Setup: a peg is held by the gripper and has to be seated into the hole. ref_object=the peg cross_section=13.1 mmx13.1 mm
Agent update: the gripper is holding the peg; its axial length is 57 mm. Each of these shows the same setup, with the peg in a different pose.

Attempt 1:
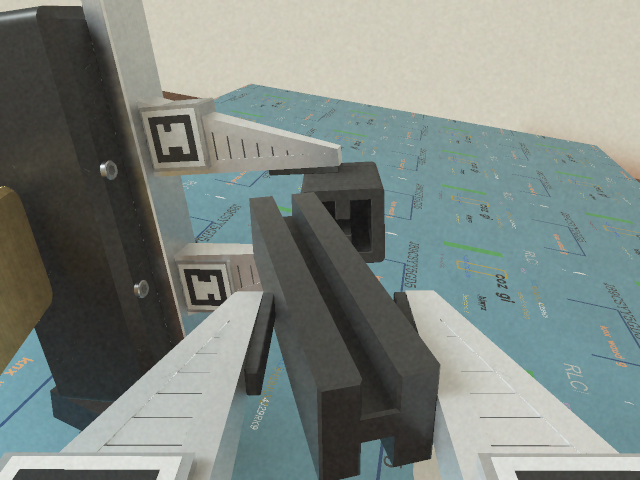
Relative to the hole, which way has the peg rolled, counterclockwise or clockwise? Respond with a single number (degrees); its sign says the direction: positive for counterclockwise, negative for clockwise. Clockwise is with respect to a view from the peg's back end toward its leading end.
-2
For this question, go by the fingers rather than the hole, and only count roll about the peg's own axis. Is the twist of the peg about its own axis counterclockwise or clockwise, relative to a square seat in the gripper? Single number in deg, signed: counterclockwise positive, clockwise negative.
0

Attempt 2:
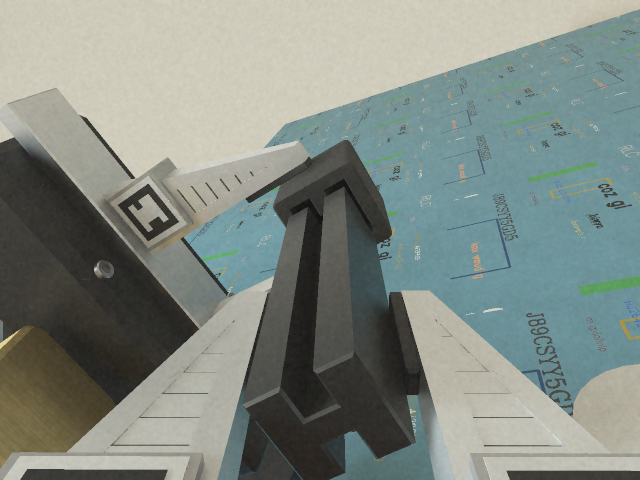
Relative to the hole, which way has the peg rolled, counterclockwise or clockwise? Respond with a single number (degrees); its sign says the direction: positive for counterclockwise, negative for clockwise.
0
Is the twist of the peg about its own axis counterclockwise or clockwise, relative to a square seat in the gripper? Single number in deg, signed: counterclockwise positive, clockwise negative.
30
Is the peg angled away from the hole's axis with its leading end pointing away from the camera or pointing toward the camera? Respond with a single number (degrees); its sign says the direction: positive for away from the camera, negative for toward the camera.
0

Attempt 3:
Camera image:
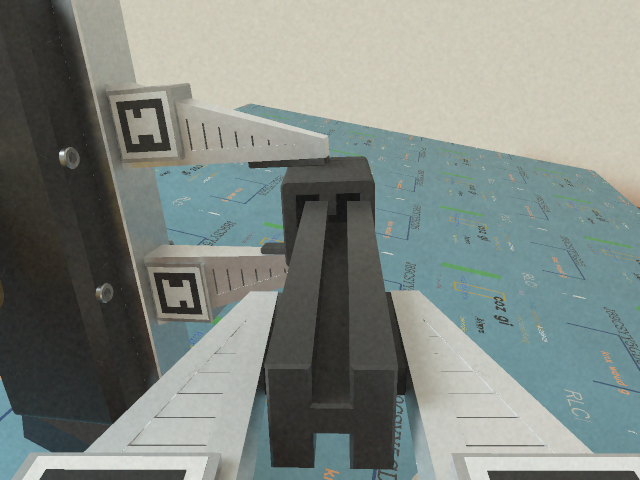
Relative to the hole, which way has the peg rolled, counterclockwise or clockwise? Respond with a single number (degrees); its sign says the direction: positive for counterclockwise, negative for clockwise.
-1
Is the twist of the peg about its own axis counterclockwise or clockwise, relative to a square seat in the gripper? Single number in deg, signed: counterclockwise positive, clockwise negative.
0
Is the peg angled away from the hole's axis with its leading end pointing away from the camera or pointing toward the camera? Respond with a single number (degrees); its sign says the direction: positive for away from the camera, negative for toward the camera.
0

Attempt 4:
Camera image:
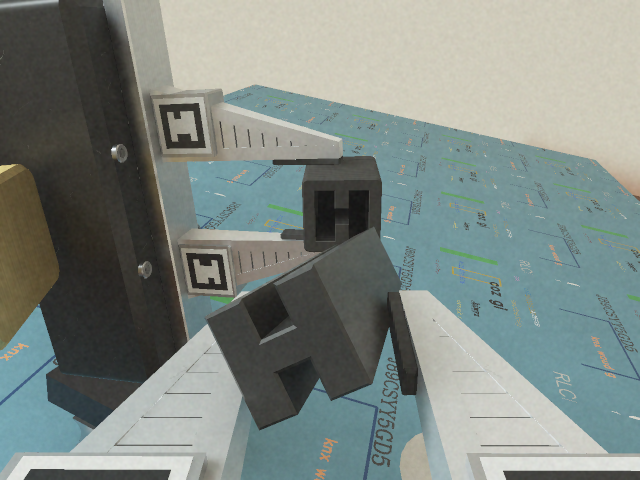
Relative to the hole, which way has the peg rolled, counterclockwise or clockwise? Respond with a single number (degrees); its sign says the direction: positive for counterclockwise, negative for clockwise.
28
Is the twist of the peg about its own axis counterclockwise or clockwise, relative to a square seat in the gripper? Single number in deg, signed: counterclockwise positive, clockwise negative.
26
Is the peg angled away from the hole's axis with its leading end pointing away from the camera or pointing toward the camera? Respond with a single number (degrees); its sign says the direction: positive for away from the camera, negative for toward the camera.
18

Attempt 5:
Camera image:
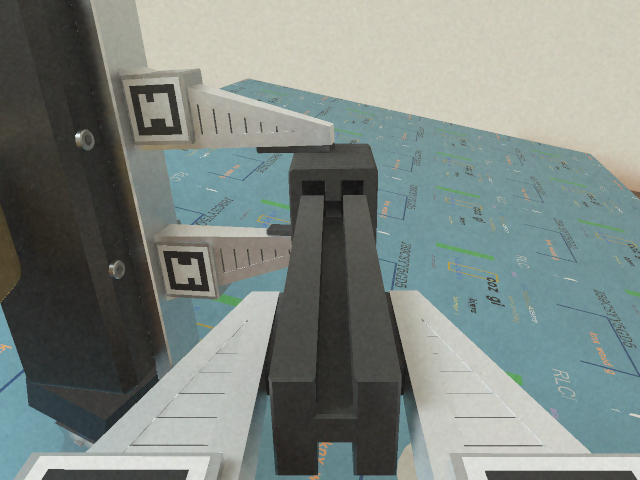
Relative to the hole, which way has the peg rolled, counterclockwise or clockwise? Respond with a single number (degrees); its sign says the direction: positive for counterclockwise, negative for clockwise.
0
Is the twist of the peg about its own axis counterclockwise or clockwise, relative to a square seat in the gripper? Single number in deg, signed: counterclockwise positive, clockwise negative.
0
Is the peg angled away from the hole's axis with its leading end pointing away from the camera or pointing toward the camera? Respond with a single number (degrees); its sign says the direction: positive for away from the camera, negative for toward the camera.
0
